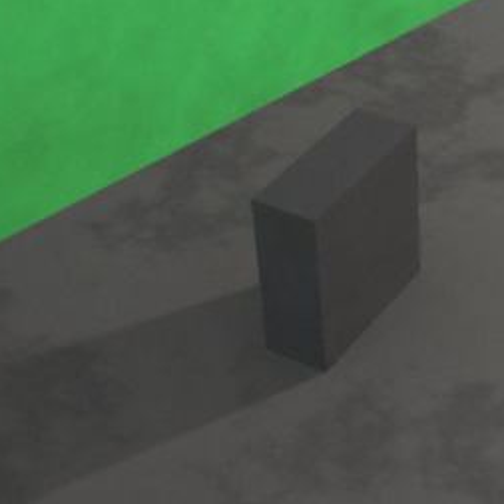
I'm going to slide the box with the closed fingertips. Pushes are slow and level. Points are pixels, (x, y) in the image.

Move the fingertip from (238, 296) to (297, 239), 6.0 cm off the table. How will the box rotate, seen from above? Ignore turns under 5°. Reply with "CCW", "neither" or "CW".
neither
